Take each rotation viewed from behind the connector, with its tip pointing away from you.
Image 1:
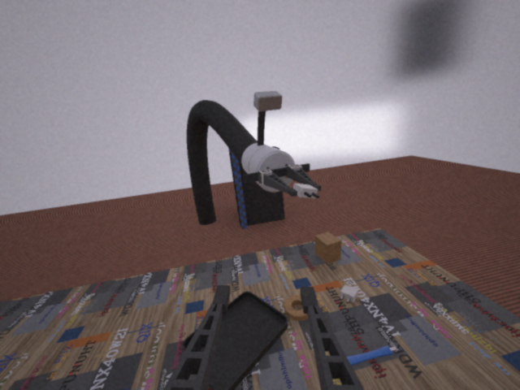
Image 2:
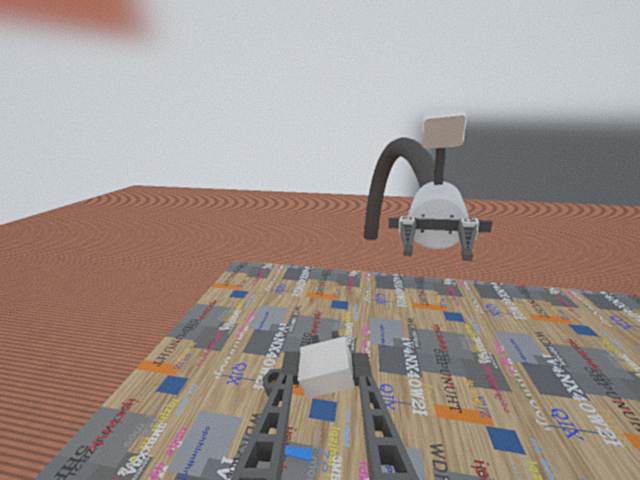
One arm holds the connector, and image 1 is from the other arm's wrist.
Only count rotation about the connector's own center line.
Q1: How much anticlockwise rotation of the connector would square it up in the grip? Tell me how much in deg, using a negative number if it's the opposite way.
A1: -17
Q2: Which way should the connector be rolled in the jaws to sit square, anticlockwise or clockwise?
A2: Clockwise
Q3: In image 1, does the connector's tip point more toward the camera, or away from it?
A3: Toward
